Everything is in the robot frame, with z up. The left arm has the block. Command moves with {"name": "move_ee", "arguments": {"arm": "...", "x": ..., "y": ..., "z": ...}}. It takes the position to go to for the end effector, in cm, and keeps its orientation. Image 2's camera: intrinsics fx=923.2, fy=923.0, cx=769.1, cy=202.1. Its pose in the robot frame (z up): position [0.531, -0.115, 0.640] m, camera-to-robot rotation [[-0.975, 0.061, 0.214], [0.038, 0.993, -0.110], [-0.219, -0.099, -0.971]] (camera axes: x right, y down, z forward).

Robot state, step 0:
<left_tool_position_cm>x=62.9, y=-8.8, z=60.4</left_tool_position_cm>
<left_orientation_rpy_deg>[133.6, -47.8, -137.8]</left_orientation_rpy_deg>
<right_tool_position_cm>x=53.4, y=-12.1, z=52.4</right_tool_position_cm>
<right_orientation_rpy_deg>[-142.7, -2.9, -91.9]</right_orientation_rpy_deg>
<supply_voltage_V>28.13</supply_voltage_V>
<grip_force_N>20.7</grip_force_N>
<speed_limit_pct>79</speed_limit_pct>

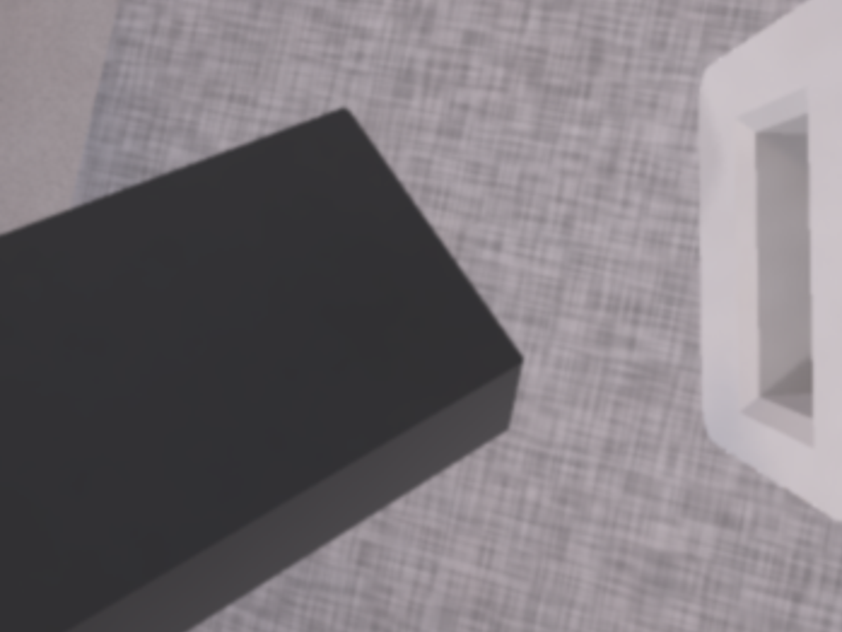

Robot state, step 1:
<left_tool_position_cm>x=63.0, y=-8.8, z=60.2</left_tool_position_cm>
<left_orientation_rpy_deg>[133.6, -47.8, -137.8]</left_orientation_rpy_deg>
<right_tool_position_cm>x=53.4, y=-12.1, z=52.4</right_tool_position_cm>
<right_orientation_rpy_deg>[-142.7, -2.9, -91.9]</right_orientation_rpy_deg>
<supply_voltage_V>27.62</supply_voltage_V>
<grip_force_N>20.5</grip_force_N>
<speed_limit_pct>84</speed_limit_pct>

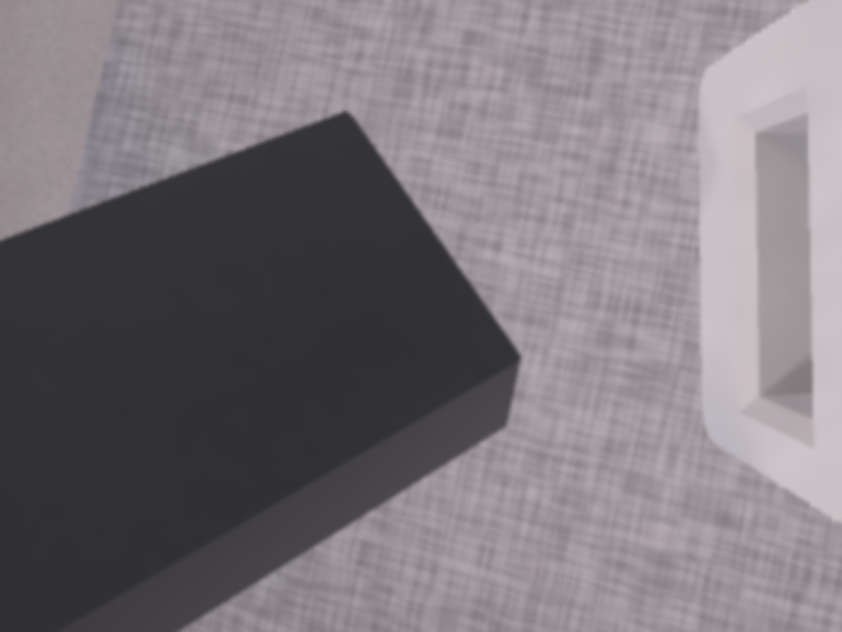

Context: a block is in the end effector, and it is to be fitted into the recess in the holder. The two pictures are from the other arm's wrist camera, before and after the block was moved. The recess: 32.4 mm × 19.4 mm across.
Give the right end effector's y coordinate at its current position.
-12.1 cm

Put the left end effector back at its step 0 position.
{"name": "move_ee", "arguments": {"arm": "left", "x": 62.9, "y": -8.8, "z": 60.4}}
